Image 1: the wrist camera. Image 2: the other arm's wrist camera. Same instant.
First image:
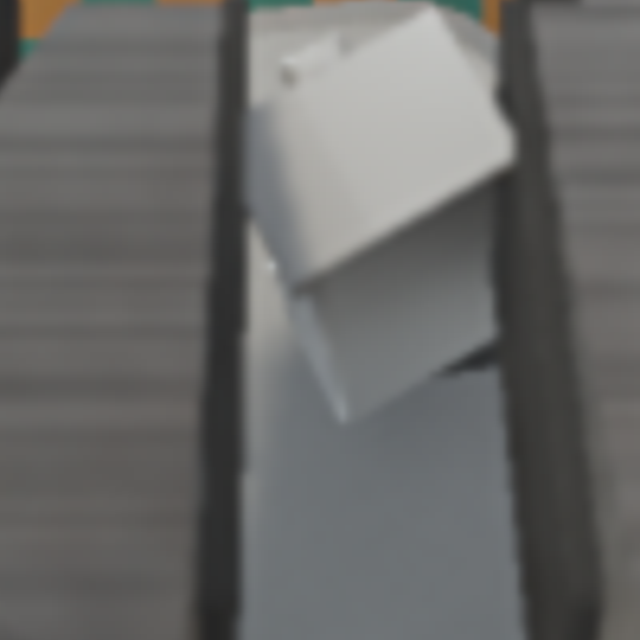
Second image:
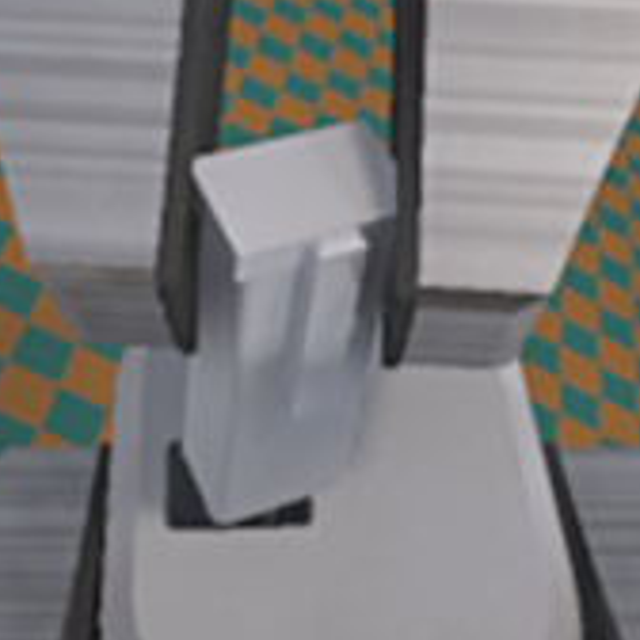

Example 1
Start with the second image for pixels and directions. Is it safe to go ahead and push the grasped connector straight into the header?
No. Swing the grasped connector's back end 4.9° left and 2.6° farther from the camera, pivoting on its tip. Roll it 21.5° clockwise, as seen from its back end. Move the grasped connector 1.5 mm left and 0.9 mm closer to the camera. Then push it straight in.

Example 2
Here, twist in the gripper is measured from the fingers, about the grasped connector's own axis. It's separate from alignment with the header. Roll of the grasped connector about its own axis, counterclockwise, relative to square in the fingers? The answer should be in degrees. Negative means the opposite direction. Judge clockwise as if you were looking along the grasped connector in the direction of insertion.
28.2

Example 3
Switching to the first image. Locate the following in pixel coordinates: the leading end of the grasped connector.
(392, 320)

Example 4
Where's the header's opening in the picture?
(419, 302)

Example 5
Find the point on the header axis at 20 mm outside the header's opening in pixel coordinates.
(447, 188)

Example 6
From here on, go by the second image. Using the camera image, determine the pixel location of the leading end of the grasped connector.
(261, 465)

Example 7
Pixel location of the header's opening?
(238, 482)

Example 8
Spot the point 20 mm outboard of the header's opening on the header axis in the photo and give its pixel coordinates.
(235, 267)

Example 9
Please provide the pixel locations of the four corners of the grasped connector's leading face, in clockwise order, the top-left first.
(179, 445), (302, 405), (344, 484), (216, 529)

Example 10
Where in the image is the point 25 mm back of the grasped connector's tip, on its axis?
(302, 198)

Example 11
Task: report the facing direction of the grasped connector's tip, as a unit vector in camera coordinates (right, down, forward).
[-0.09, 0.76, 0.65]

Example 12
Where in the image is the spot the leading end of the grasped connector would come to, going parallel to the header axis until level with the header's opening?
(261, 470)

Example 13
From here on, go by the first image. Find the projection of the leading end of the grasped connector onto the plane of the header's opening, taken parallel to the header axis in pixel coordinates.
(391, 322)

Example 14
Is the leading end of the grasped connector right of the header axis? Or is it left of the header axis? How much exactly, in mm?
Left, 1.4 mm
